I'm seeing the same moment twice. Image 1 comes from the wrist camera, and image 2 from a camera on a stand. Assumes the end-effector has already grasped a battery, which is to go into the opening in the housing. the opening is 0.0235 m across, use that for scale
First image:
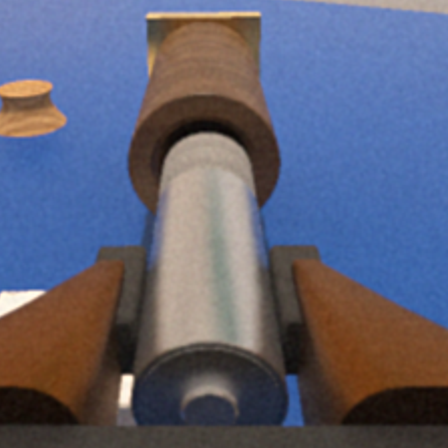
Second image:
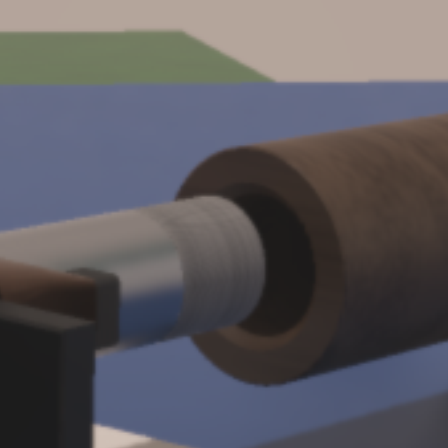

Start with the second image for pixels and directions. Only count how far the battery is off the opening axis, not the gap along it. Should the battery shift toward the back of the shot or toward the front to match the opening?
Toward the back
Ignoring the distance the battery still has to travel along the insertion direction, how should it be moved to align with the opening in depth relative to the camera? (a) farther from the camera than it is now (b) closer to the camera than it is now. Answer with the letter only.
a
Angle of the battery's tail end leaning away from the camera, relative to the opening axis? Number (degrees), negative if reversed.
0
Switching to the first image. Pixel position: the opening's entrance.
(203,165)
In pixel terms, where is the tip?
(207,173)
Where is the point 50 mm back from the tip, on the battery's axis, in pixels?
(208,308)
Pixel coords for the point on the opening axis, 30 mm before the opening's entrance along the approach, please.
(203,226)
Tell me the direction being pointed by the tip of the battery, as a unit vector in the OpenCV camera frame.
[0.02, -0.37, 0.93]
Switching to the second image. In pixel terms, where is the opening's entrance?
(251,266)
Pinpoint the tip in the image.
(216,261)
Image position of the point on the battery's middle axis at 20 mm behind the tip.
(129,278)
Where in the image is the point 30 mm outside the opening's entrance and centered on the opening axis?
(123,293)
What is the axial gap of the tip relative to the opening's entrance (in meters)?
0.0094 m
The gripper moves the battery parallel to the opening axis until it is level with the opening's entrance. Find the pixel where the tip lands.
(255,253)
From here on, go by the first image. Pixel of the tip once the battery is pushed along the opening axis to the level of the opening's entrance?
(206,157)
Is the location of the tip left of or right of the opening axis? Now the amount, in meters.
right, 0.0008 m
